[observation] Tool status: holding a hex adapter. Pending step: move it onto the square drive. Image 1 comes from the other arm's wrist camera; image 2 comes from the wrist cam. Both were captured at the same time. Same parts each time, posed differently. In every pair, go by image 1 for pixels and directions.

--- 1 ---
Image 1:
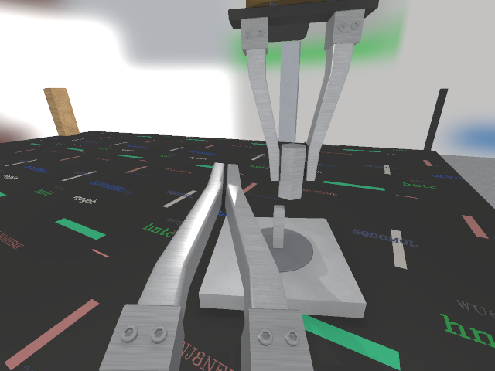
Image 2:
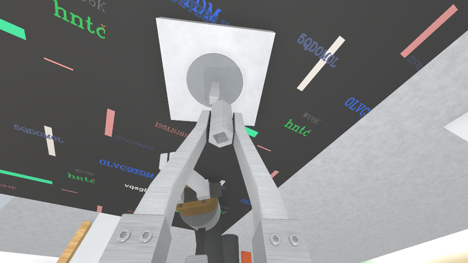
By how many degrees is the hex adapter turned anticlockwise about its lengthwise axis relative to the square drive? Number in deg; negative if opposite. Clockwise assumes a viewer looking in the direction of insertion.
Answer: 27
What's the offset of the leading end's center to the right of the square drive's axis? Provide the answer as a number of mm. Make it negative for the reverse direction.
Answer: 8.5
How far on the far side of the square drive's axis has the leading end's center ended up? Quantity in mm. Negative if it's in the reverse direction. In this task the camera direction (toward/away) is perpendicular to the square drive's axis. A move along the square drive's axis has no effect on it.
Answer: -0.5
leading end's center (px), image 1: (289, 195)
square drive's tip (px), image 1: (279, 206)

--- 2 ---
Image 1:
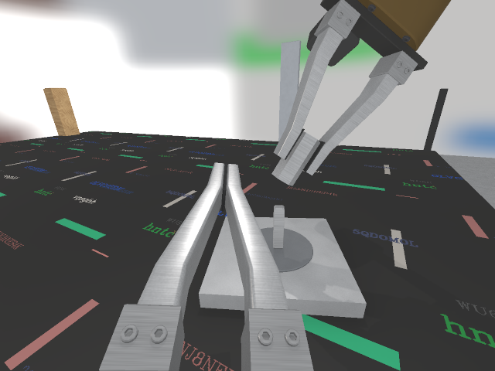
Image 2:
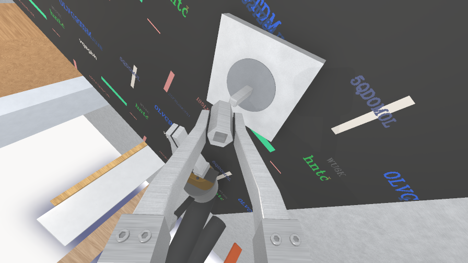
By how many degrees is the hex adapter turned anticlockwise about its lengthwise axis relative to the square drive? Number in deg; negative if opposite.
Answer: -1
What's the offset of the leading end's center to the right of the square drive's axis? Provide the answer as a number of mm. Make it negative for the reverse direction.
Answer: 1.8
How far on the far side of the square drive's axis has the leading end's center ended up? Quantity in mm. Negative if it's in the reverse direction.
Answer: 5.4
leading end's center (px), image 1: (282, 180)
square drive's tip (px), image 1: (279, 206)

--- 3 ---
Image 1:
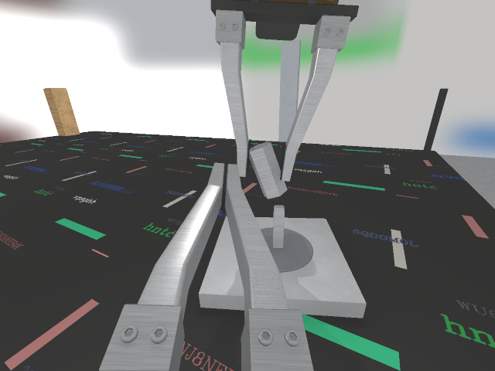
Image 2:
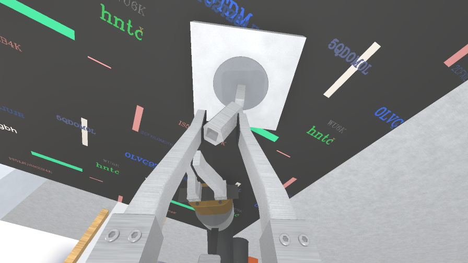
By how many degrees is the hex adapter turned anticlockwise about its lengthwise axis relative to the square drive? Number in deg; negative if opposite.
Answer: -10
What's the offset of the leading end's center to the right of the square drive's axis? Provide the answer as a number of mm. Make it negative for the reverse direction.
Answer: -3.5
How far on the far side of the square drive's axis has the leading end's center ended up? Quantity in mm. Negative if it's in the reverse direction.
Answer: -1.8
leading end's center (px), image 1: (275, 193)
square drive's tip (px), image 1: (279, 206)

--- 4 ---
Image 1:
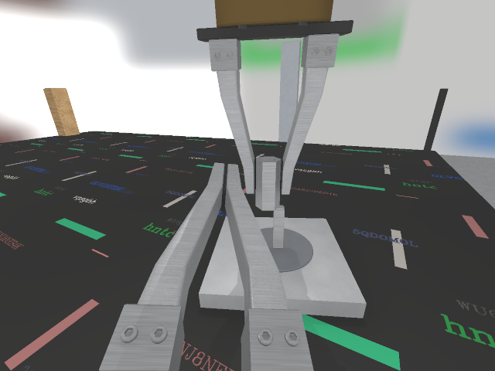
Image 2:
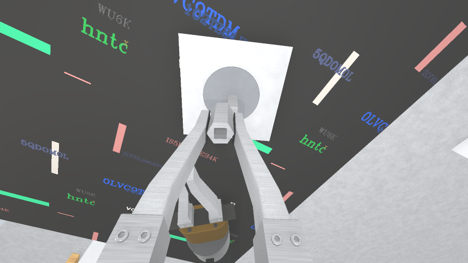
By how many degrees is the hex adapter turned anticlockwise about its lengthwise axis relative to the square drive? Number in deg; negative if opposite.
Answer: 4
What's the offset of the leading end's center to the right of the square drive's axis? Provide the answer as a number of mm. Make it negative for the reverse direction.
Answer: -10.4
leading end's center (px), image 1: (267, 206)
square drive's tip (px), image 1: (279, 206)
